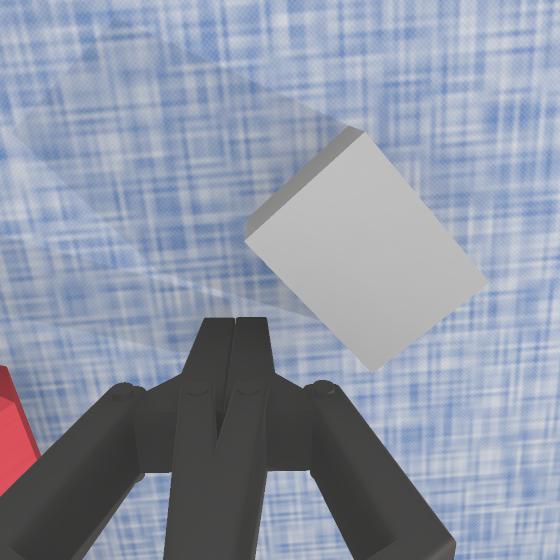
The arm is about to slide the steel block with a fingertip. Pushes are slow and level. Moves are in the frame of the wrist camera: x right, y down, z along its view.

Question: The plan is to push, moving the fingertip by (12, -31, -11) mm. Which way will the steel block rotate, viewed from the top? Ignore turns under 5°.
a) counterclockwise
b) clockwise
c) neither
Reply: b
